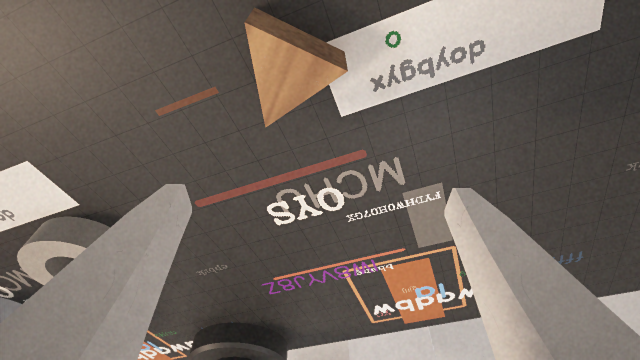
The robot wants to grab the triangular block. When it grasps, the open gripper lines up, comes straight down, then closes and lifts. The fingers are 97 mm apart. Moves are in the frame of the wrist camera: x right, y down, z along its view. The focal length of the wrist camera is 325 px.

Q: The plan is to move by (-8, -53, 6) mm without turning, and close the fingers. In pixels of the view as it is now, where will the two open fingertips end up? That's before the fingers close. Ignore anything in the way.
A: (175, 59) and (422, 64)

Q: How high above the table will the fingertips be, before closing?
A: 12 mm

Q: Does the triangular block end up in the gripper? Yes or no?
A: Yes
